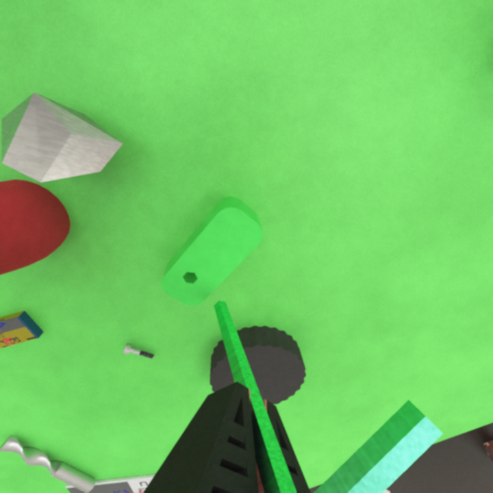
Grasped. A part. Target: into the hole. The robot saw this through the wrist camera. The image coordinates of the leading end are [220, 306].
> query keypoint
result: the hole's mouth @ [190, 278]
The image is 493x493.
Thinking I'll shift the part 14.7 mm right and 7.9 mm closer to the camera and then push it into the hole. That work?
No. That move goes the wrong way. Tilt the part's rear end 8° left and 15° farther from the camera, pivoting on its leading end. Roll it 8° counterclockwise, as seen from its rear end. Move the part 14.7 mm left and 7.9 mm closer to the camera. Then push it straight in.
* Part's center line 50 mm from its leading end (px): [247, 392]
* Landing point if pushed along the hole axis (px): [220, 294]
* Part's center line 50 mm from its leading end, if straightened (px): [217, 426]
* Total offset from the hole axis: 16.7 mm
